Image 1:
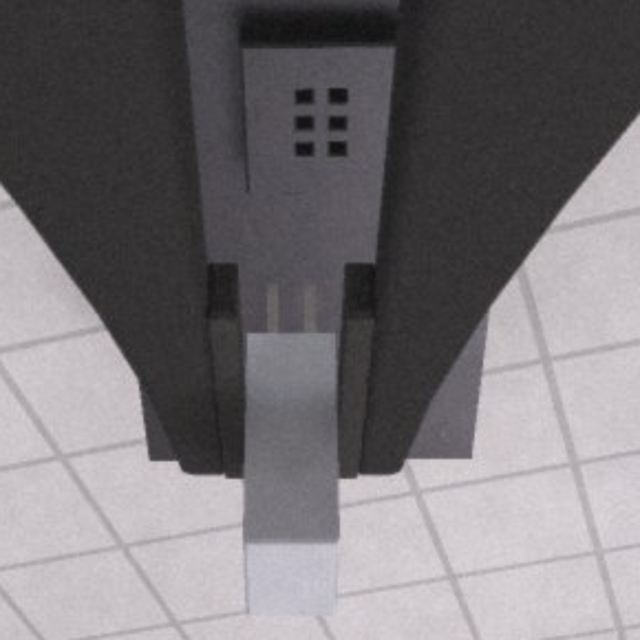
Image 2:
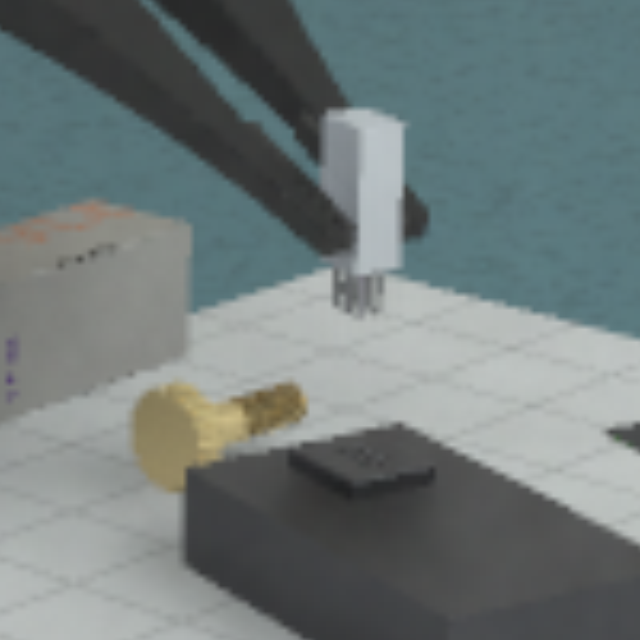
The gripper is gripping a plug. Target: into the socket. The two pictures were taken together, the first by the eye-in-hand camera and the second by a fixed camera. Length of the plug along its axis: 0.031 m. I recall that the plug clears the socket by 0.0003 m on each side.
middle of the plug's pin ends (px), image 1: x=291, y=314
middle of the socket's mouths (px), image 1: x=321, y=123
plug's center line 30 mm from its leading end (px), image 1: x=291, y=572
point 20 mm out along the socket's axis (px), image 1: x=323, y=259
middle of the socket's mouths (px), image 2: x=361, y=456
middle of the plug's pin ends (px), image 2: x=356, y=310
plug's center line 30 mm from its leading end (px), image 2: x=363, y=123
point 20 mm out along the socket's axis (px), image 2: x=365, y=339
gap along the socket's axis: 25.7 mm
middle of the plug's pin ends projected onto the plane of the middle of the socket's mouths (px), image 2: x=350, y=462
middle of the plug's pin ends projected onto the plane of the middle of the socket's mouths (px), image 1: x=291, y=135
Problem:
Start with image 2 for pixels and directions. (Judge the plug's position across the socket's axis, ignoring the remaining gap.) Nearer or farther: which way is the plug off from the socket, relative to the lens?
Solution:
Nearer
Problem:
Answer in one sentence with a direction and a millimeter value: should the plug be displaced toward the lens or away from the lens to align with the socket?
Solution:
It should be displaced 3.1 mm away from the lens.
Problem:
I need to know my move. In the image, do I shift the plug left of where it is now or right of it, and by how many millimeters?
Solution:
Right of it, 1.7 mm
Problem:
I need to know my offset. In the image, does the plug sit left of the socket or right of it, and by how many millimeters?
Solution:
Left of it, 1.7 mm
